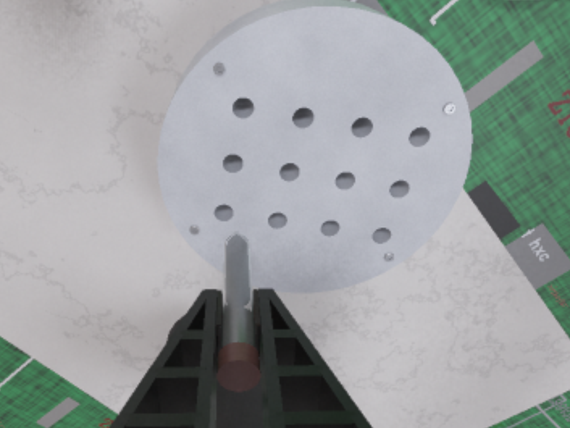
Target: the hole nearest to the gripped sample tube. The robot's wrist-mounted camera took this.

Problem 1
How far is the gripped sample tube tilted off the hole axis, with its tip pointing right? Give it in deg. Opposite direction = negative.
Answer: 0
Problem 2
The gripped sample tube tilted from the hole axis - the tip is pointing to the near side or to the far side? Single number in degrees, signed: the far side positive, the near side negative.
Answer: 2
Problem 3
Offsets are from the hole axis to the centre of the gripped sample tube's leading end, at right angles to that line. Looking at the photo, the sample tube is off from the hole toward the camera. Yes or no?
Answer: No
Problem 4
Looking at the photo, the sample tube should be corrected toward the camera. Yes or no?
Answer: Yes
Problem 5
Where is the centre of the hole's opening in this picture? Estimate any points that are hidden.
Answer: (232, 163)
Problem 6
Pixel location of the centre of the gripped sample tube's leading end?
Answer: (236, 233)
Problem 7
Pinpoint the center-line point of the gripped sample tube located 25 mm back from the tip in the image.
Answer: (237, 273)
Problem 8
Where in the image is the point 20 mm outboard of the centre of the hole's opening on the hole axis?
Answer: (233, 183)
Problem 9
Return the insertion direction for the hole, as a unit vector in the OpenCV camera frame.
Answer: [-0.01, -0.49, 0.87]
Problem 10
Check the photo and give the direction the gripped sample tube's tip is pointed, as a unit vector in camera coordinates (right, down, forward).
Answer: [0.00, -0.47, 0.88]
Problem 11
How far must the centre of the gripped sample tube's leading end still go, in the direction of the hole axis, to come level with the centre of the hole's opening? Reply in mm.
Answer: 51 mm
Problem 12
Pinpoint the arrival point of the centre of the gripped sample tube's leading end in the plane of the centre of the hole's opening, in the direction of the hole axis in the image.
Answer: (236, 172)
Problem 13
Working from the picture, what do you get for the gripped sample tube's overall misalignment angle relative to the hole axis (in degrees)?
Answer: 2
